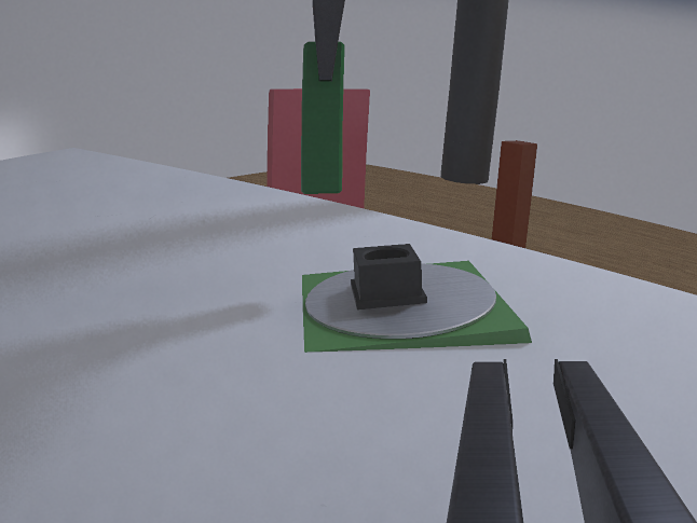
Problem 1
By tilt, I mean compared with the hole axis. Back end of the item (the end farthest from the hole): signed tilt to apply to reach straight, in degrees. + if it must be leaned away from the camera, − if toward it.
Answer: -9°

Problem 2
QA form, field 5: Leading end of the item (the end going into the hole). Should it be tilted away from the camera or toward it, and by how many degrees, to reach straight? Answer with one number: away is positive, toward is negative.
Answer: 9°

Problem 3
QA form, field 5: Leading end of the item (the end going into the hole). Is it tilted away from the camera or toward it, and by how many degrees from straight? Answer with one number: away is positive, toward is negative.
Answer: -9°

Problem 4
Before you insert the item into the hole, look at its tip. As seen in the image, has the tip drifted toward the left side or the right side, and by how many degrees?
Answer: The left side, 2 degrees

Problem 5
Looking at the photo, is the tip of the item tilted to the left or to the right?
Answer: To the left.

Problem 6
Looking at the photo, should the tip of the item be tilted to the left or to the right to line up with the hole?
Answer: To the right.

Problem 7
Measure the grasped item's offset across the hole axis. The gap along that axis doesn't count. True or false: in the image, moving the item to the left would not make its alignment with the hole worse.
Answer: False

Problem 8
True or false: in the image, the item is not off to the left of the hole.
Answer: False

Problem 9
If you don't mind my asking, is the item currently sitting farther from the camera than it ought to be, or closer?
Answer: farther
